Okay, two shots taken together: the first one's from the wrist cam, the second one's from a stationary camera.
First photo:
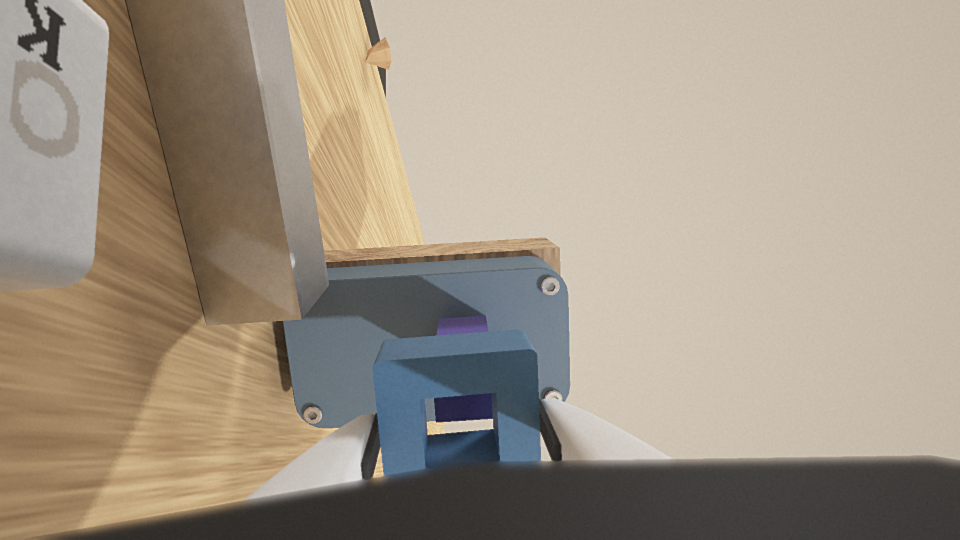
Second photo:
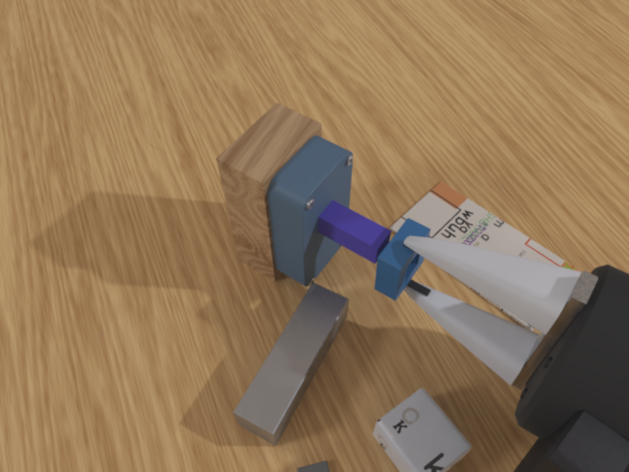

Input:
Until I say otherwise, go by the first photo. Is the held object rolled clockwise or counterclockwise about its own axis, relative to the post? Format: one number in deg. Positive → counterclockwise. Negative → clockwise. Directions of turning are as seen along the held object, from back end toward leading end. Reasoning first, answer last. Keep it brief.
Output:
Across its leading end, its midline runs from [387, 407] to [528, 395]
Matched to the post, that would run from [387, 407] to [528, 395]
So it's rolled about 0°
Final answer: 0
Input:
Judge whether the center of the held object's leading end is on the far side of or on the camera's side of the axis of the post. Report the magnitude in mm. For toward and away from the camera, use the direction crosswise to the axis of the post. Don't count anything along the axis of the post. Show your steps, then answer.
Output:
The first photo: leading end at [458, 401], post at [464, 392]
The second photo: leading end at [390, 254], post at [383, 247]
Let g be the gap along the axis, d the offset away from the first photo's camera, and s the offset to the right in the first photo
s ≈ -1.2 mm
In the first photo it looks 1.8 mm out along the axis: 0.43 g + 0.9 d + 0.01 s = 1.8
In the second photo it looks 4.9 mm out along the axis: 0.98 g + 0.13 d - 0.17 s = 4.9
Solving: g = 4.8 mm, d = -0.3 mm
Final answer: 0.3 mm to the camera's side
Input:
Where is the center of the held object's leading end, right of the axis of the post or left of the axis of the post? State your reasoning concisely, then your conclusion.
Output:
Leading end at [458, 401], post at [464, 392]
Gap along the axis ≈ 4.8 mm
Pushed straight on, it lands at [458, 391]
Its miss has a component of 5.5 px left
Scale that way ≈ 4.58 px/mm
Offset = 5.5 / 4.58 = 1.2 mm
Final answer: Left
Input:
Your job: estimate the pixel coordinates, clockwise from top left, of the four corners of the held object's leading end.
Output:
[380, 339], [525, 328], [530, 458], [394, 471]
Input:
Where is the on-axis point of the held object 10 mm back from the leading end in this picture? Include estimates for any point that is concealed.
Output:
[460, 424]
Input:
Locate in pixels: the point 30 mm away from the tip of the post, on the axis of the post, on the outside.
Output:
[464, 477]
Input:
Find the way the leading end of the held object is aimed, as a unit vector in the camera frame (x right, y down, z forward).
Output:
[-0.07, -0.18, 0.98]
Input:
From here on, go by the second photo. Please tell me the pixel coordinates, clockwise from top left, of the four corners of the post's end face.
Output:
[391, 230], [388, 246], [375, 264], [377, 249]
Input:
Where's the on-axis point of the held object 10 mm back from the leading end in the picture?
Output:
[408, 263]
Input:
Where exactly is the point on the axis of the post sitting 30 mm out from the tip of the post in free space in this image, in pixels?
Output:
[436, 276]
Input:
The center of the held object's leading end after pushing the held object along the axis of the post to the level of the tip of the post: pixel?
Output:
[382, 249]
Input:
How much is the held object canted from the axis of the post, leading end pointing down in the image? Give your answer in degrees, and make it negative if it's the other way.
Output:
1
